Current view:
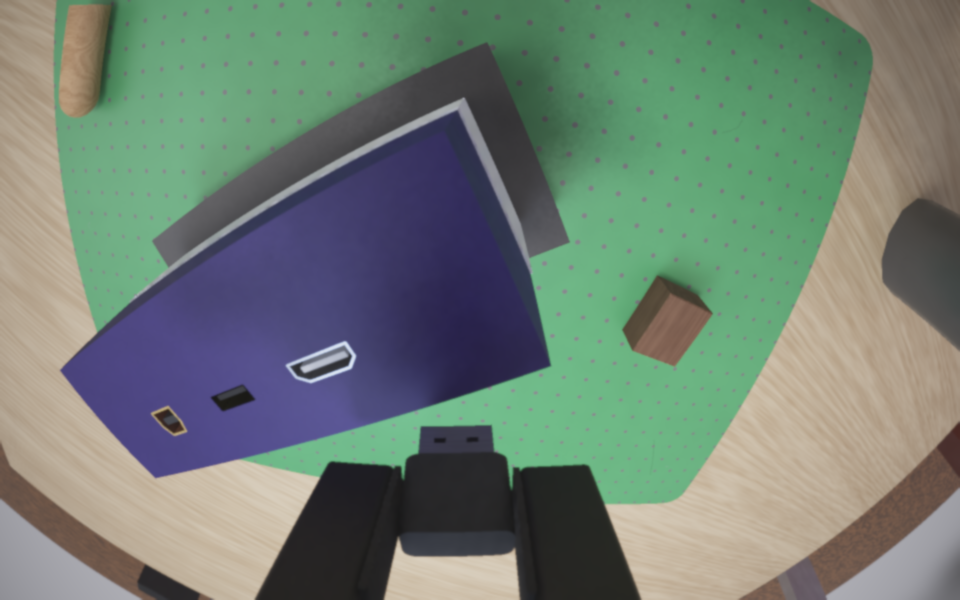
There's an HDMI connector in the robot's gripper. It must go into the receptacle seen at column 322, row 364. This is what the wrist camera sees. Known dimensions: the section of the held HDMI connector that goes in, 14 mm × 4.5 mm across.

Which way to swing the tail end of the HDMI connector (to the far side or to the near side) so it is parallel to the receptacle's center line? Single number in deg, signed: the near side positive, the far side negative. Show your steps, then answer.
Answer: Tip at (456, 432)
20 mm back along its center line: (457, 514)
If it were straight, that would be at (452, 517)
The difference has a component of 3.6 px to the near side
At about 3.32 px/mm, that's 3.6 / 3.32 = 1.1 mm
Its tail end leans asin(1.1 / 20) = 3° that way, so its tip points to the far side
Answer: -3
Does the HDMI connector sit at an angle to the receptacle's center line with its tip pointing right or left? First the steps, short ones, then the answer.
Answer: Tip at (456, 432)
20 mm back along its center line: (457, 514)
If it were straight, that would be at (452, 517)
The difference has a component of 3.4 px right
At about 5.91 px/mm, that's 3.4 / 5.91 = 0.6 mm
Its tail end leans asin(0.6 / 20) = 2° that way, so its tip points left
Answer: Left
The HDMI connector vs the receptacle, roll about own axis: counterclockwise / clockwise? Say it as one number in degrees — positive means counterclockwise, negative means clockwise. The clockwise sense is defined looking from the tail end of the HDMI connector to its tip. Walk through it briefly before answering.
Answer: Across its tip, its midline runs from (421, 433) to (491, 432)
Matched to the receptacle, that would run from (425, 443) to (488, 421)
So it's rolled about 24° clockwise
Answer: -24
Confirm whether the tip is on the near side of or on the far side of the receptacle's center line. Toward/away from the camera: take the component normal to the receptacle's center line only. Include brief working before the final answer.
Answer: Tip at (456, 432), receptacle at (322, 364)
Gap along the axis ≈ 3.7 mm
Pushed straight in, it lands at (457, 420)
Its miss has a component of 20.7 px to the far side
Scale that way ≈ 3.66 px/mm
Offset = 20.7 / 3.66 = 5.7 mm
Answer: Far side
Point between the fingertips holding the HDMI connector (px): (457, 488)
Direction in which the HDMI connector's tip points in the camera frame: [-0.04, -0.45, 0.89]
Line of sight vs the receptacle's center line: 43 deg
